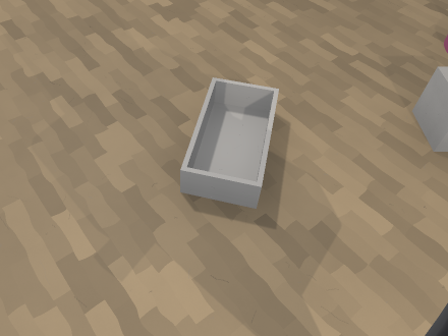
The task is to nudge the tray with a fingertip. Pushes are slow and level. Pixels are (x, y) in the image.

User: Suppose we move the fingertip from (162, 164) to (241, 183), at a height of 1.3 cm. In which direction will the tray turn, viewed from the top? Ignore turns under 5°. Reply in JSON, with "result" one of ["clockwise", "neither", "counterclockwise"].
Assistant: {"result": "counterclockwise"}
